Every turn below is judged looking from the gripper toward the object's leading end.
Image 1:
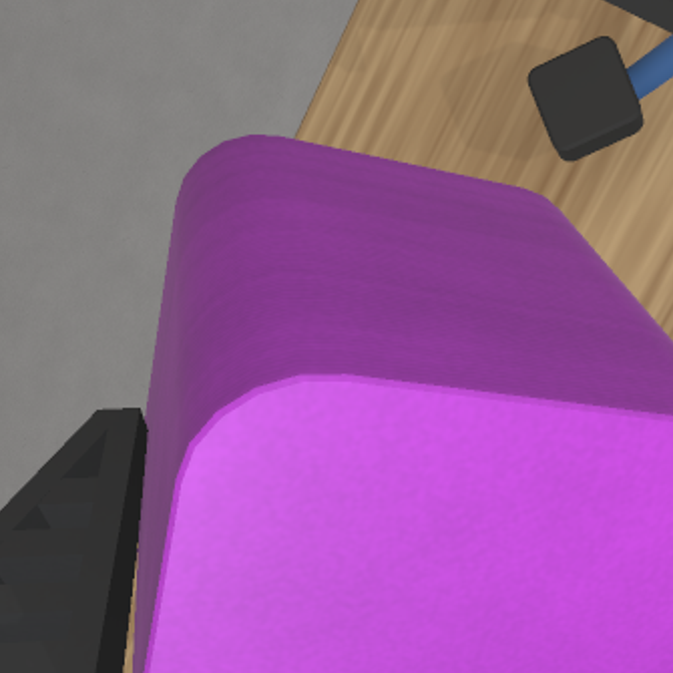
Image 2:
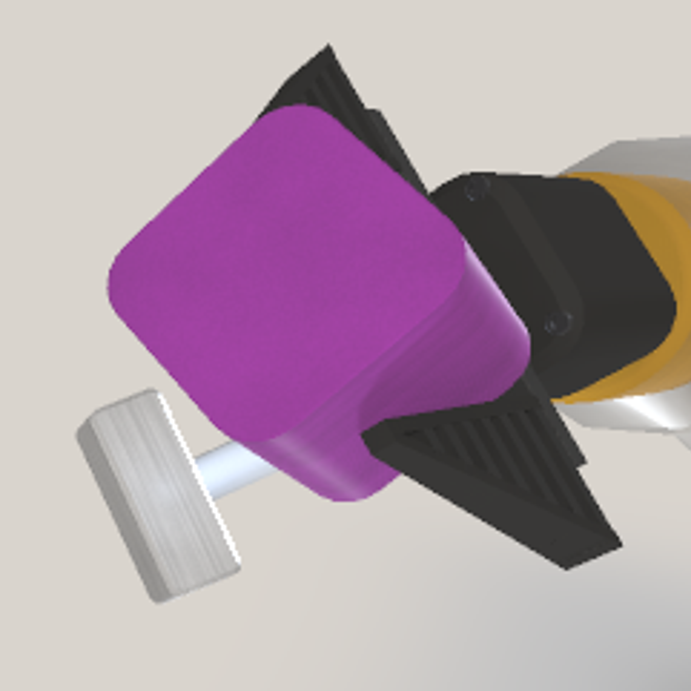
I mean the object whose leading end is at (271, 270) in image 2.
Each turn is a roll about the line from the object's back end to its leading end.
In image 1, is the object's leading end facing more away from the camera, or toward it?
away

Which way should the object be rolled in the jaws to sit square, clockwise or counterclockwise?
counterclockwise
